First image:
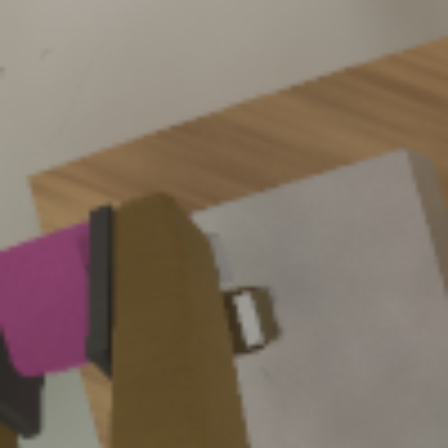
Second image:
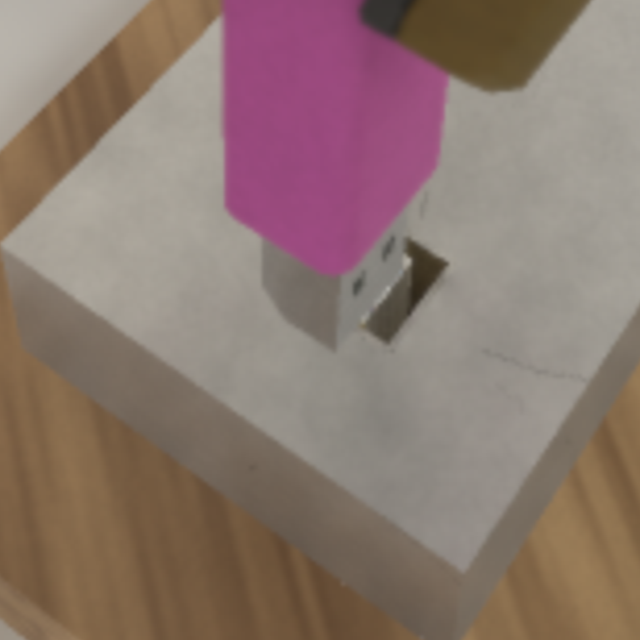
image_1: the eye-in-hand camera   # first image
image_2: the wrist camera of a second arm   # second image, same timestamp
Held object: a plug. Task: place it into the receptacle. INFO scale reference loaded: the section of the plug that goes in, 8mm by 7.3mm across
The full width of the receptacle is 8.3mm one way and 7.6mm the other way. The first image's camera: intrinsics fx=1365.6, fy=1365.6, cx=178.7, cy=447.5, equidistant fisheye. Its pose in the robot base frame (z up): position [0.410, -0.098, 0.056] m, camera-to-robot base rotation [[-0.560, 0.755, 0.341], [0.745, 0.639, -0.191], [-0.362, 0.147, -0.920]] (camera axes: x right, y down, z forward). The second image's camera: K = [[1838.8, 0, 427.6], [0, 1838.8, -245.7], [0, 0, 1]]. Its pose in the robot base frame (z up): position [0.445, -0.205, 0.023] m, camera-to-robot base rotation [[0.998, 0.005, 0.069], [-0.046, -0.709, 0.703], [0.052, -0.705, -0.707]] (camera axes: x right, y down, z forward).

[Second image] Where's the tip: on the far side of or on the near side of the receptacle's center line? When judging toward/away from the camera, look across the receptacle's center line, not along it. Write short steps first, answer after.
The second image: tip at (326, 285), receptacle at (378, 277)
The first image: tip at (198, 264), receptacle at (246, 319)
Let g be the gap along the axis, d the offset away from the second image's camera, and s the offset to the right in the second image
s ≈ -3.7 mm
In the second image it looks -0.8 mm out along the axis: 0.49 g + 0.87 d + 0.02 s = -0.8
In the first image it looks 4.3 mm out along the axis: 0.32 g - 0.58 d + 0.75 s = 4.3
Solving: g = 10.2 mm, d = -6.6 mm
Answer: Near side
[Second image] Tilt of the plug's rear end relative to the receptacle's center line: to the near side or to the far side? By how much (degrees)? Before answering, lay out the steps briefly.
If it were straight, the plug would be seen about 29° from end-on
It's seen about 33° from end-on
Its rear end leans 33 - 29 = 4° to the far side, so its tip points to the near side
Answer: Far side, 4°
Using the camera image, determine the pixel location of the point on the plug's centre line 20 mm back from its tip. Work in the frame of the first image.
(139, 280)
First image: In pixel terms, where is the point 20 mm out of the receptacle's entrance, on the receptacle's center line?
(189, 330)
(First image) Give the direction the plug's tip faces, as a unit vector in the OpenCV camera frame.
[0.32, -0.20, 0.92]
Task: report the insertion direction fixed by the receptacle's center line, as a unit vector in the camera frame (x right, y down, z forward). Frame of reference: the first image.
[0.36, -0.15, 0.92]
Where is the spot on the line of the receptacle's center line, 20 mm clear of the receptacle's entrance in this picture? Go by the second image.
(387, 131)
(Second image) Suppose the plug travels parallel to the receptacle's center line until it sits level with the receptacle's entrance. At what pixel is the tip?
(325, 355)
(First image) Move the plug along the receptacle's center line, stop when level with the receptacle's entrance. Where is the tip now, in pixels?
(227, 263)
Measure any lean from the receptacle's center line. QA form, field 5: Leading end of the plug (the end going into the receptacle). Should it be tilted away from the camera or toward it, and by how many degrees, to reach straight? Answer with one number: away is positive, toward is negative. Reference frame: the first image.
-2°
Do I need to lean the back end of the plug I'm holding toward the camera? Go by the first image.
No.
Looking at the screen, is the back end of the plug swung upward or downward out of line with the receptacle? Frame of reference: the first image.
downward
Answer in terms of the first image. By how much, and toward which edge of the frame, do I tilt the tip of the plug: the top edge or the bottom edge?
4° toward the bottom edge
